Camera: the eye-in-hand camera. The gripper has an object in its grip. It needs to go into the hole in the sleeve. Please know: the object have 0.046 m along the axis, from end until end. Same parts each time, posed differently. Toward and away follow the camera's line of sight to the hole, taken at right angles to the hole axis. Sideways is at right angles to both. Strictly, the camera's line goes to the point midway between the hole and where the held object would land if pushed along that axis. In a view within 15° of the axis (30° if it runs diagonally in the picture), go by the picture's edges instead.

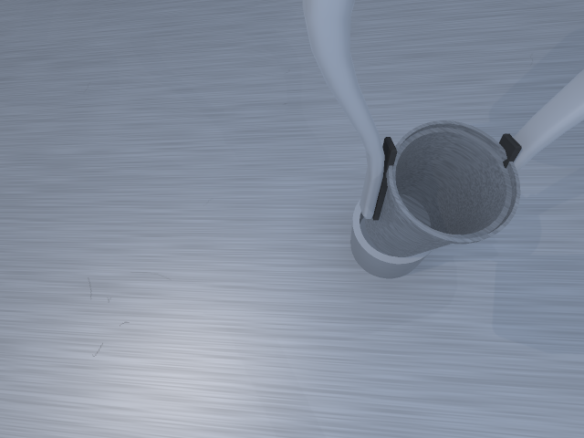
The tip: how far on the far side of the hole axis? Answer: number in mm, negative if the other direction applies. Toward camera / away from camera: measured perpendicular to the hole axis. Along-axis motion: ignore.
-1.8

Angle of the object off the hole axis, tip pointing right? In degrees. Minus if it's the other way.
-10

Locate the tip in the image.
(398, 223)

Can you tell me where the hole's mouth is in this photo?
(396, 221)

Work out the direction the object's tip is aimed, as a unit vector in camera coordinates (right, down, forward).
[-0.02, 0.29, 0.96]

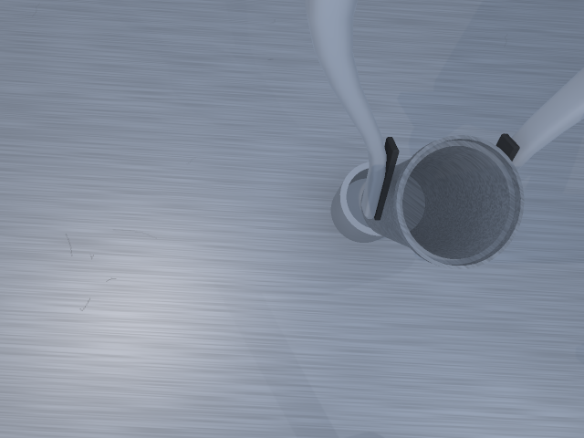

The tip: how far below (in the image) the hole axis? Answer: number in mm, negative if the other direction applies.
7.3

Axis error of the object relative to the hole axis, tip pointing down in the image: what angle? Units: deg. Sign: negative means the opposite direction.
-12

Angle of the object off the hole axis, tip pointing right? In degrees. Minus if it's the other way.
-4

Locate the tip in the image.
(393, 203)

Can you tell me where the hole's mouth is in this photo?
(378, 197)

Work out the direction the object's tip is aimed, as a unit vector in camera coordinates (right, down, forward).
[-0.09, -0.04, 1.00]

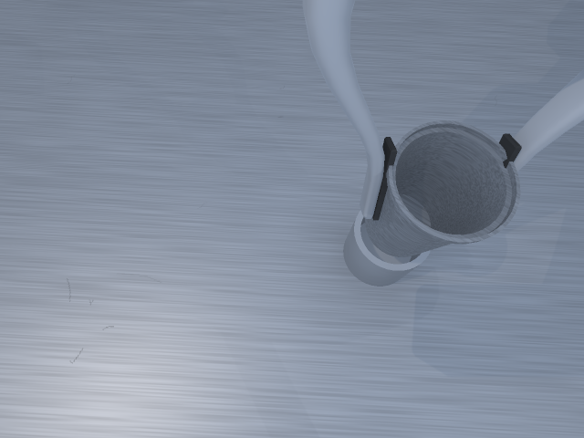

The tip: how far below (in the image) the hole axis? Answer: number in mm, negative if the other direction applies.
2.9

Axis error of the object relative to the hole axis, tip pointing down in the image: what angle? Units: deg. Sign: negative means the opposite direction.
-7

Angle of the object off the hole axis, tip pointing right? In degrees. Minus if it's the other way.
0

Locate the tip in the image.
(398, 223)

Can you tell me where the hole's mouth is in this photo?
(393, 232)

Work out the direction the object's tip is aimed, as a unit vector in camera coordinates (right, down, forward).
[-0.02, 0.29, 0.96]
